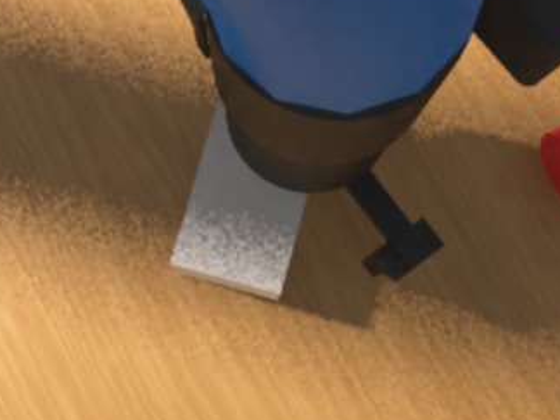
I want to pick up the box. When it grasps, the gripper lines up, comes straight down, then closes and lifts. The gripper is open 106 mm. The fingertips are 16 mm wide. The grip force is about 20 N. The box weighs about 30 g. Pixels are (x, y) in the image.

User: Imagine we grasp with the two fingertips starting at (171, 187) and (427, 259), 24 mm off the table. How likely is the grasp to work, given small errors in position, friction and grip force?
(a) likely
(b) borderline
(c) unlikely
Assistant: a
